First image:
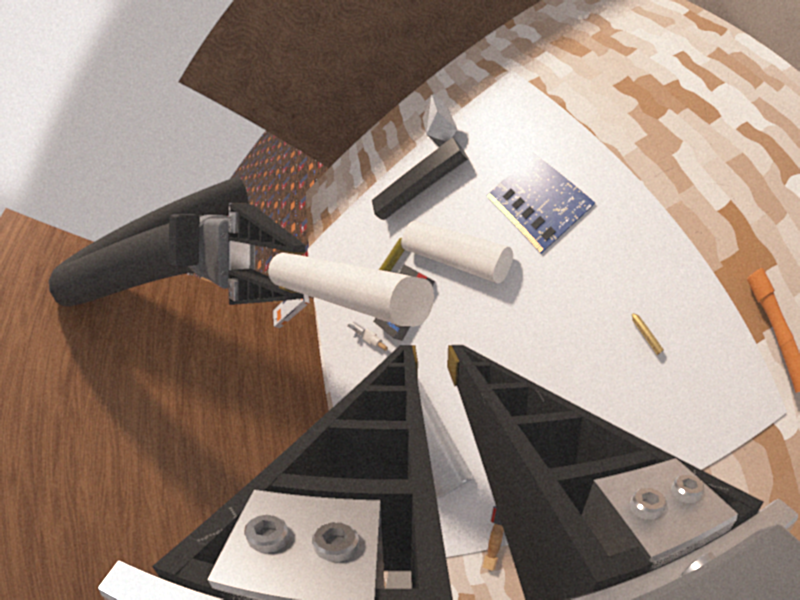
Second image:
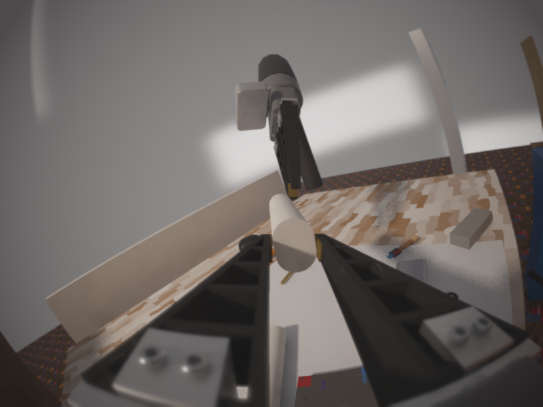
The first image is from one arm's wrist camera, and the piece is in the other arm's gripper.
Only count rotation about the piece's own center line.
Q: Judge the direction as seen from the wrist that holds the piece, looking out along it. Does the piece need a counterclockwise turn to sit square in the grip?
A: No
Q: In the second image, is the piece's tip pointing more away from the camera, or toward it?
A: Away
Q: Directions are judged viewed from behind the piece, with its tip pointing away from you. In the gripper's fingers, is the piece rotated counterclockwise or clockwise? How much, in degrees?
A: Counterclockwise, 11°
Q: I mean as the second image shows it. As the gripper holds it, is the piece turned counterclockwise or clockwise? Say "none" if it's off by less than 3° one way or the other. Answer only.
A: Counterclockwise
